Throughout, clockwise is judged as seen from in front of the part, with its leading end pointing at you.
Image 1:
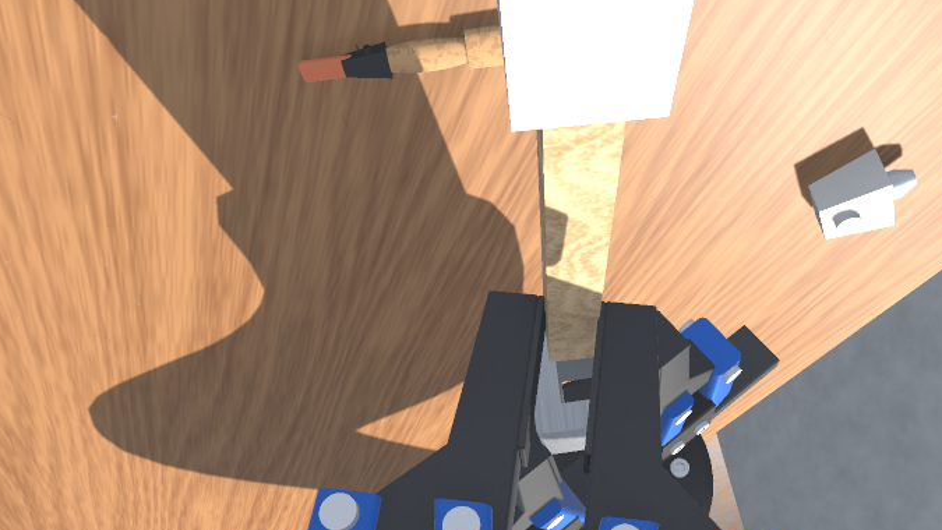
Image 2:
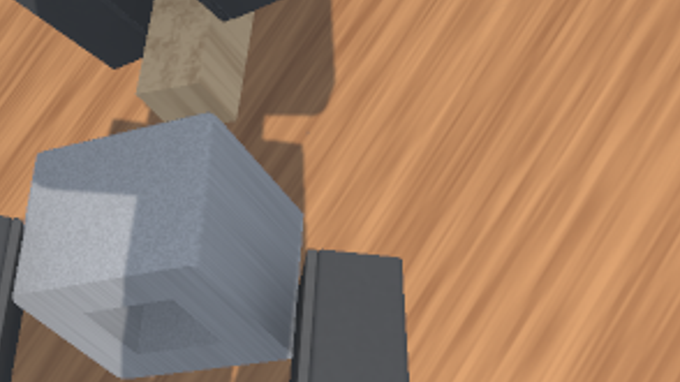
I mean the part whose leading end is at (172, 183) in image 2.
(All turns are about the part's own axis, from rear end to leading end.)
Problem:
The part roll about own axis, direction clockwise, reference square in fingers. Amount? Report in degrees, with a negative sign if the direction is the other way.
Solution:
+31.1
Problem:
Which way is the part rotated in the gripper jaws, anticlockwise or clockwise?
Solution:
clockwise
